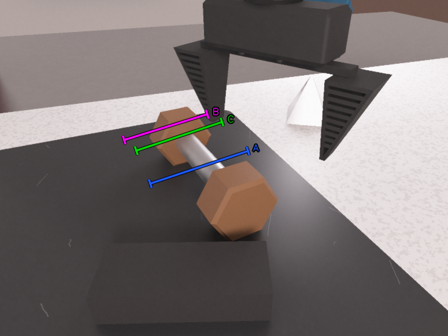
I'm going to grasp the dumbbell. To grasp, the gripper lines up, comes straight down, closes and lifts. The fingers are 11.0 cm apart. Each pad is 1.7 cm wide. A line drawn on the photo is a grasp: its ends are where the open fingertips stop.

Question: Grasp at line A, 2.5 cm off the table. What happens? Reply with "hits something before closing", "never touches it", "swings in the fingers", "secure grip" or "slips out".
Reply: secure grip
